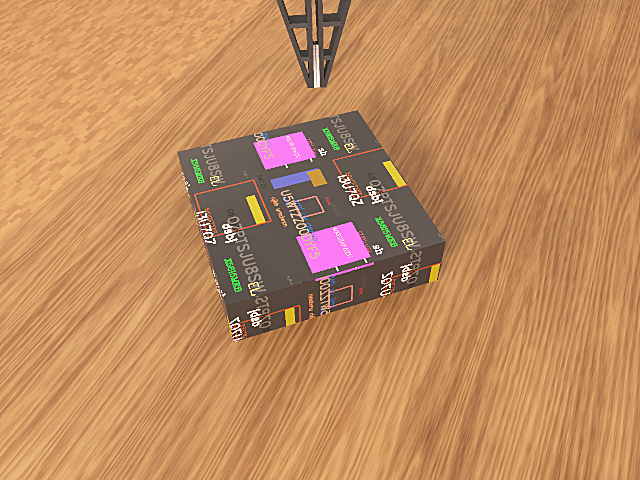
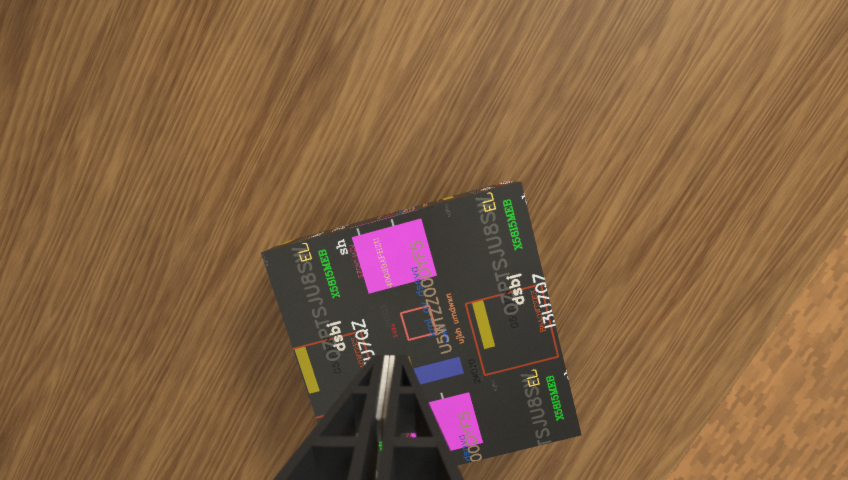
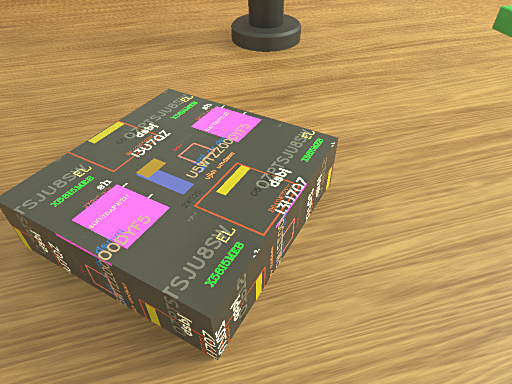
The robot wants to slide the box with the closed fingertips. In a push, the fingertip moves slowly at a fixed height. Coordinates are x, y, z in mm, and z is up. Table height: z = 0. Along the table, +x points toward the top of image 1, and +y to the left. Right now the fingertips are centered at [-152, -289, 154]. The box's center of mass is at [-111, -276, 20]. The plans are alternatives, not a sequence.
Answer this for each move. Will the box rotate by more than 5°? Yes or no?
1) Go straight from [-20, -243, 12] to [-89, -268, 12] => No
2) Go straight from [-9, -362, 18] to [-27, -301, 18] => Yes
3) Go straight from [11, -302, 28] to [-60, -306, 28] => Yes
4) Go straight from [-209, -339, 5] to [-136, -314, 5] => Yes
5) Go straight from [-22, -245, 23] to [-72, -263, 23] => No
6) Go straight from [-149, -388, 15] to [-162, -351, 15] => Yes
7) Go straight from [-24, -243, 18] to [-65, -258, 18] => No
